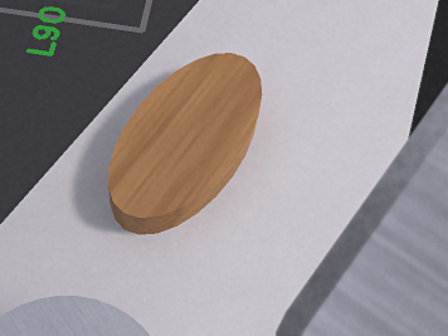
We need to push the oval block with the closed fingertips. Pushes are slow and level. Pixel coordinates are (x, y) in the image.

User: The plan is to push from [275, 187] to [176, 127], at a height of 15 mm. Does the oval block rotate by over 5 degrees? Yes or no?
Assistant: No
